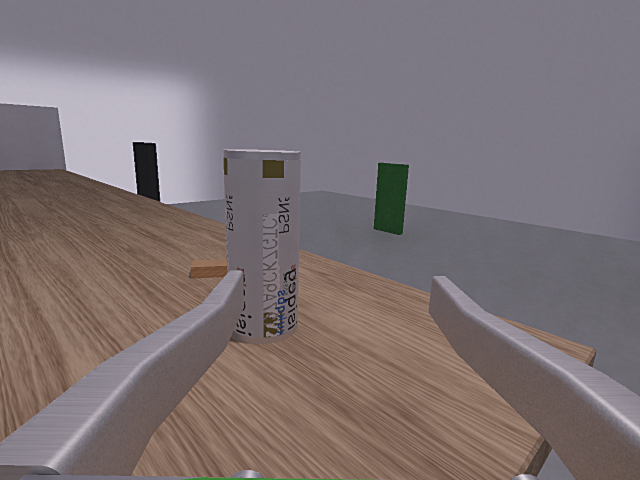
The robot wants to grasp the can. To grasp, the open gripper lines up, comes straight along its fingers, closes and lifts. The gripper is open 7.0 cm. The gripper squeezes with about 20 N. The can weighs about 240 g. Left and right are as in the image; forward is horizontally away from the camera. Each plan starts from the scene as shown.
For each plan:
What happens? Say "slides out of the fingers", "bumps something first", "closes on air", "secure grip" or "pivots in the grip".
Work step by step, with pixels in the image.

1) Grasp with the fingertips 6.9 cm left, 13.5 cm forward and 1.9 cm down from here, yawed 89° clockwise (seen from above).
Open fingertips: (243, 230) and (224, 255)
Their height above the table: 6.8 cm
Way in: clear.
The fingers overlap it by 0.6 cm from their tips.
They meet a corner or a slope.
That's too steep for friction to hold.
Answer: slides out of the fingers

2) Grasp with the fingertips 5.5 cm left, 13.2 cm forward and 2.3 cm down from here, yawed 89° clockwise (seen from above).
Open fingertips: (259, 236) and (244, 263)
Their height above the table: 6.4 cm
Way in: clear.
The fingers overlap it by 1.9 cm from their tips.
Width at the pads: 5.0 cm
Once gripped, the pads press on it about 15° from head-on.
Weight: about 240 g
Center of mass: (263, 243)
The pads can hold that.
Answer: secure grip

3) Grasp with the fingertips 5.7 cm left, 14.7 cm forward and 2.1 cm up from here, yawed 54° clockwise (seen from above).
Open fingertips: (233, 181) and (276, 192)
Their height above the table: 10.8 cm
Way in: a finger hits the can at (252, 204).
Answer: bumps something first
